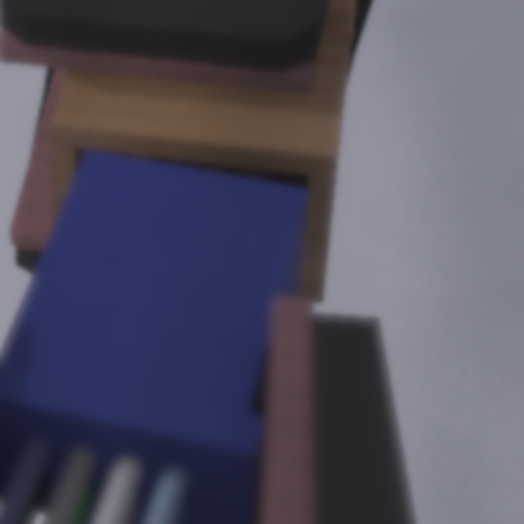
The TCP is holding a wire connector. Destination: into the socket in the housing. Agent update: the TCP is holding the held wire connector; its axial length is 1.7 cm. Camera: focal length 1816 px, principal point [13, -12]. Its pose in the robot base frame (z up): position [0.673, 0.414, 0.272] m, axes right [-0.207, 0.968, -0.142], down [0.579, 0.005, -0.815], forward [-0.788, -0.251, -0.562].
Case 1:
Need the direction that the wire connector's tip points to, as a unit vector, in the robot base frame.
[-1.00, 0.09, -0.01]
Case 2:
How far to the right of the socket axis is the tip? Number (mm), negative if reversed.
0.3
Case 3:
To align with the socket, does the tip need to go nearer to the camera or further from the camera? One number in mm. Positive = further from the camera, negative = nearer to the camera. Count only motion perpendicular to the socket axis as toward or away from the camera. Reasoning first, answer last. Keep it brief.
Tip at [194, 214], socket at [188, 215]
Gap along the axis ≈ 1.7 mm
Pushed straight in, it lands at [199, 192]
Its miss has a component of 24.8 px nearer to the camera
Scale that way ≈ 14.89 px/mm
Offset = 24.8 / 14.89 = 1.7 mm
Answer: 1.7
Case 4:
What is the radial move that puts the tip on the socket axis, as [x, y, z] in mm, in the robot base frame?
[0.1, -0.7, -1.6]
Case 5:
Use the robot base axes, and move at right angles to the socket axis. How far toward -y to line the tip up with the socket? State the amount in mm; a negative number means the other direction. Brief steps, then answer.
Move to the right ≈ -0.3 mm, along [0.01, 0.97, -0.23]
Move further from the camera ≈ 1.7 mm, along [0.03, -0.23, -0.97]
y: -0.3 × 0.97 + 1.7 × -0.23 = -0.7 mm
Answer: 0.7
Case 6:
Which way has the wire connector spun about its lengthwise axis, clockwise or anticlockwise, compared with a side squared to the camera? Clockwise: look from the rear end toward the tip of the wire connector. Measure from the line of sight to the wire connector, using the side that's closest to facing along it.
anticlockwise
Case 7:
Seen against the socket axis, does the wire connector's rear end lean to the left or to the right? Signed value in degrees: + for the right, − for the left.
-5
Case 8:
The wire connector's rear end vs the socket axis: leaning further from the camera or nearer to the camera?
further
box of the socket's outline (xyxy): [74, 147, 309, 283]
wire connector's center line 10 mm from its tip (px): [145, 360]
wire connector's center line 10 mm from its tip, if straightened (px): [165, 358]
